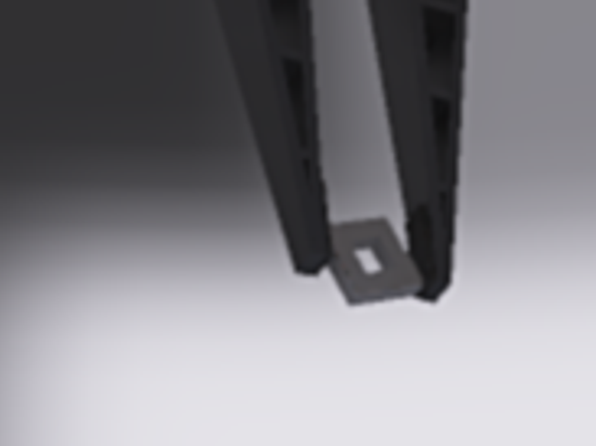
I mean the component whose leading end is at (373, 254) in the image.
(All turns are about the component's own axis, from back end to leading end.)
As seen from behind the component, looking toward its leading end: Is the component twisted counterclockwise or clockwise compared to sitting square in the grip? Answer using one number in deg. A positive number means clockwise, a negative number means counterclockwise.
23
